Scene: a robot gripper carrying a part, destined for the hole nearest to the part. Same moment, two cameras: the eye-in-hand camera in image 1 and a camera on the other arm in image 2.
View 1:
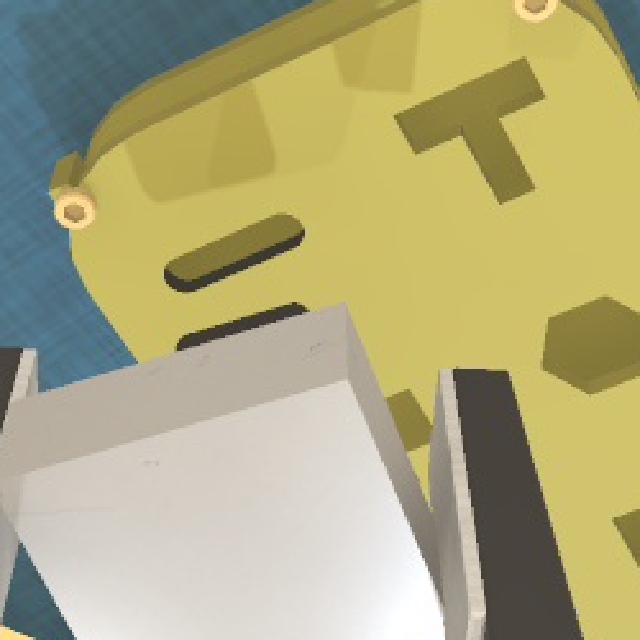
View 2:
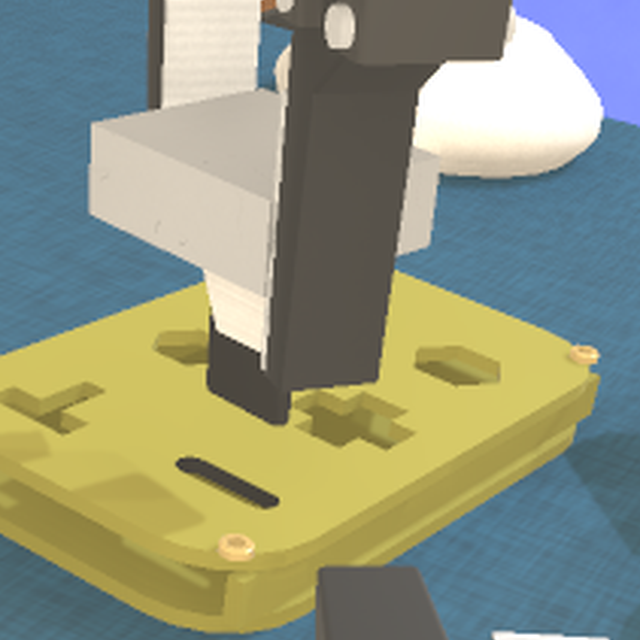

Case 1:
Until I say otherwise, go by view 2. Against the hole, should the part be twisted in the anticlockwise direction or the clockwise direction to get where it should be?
anticlockwise
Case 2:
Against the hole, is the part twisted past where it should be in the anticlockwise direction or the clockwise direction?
clockwise
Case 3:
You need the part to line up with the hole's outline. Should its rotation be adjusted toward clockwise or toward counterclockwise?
It should be adjusted toward counterclockwise.
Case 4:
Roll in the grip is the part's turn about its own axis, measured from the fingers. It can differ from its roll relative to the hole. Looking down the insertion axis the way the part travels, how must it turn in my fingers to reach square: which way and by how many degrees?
Clockwise, 22.8 degrees
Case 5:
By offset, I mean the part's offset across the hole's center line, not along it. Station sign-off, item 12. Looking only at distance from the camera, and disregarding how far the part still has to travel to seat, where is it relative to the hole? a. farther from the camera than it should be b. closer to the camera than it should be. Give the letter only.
a
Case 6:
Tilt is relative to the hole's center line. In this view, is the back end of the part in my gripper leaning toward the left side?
Yes
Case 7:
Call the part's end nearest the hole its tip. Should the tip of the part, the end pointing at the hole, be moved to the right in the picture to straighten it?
No
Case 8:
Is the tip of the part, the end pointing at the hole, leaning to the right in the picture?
Yes
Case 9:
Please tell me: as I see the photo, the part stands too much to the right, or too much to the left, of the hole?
Too much to the right
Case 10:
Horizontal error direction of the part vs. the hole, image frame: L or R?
R
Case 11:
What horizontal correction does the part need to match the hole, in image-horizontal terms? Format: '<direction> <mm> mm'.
left 1.6 mm
